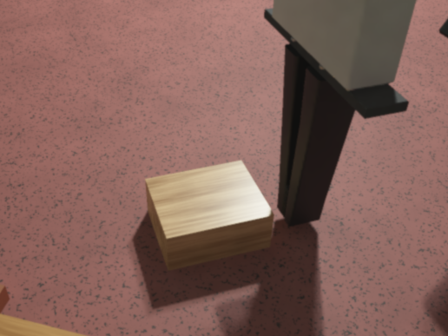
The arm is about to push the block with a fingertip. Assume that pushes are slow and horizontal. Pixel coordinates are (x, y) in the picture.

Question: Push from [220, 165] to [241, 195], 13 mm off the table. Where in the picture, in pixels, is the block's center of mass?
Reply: [206, 212]

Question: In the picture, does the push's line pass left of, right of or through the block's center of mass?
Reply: Right of it

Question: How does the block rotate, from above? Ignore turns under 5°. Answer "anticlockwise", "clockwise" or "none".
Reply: clockwise
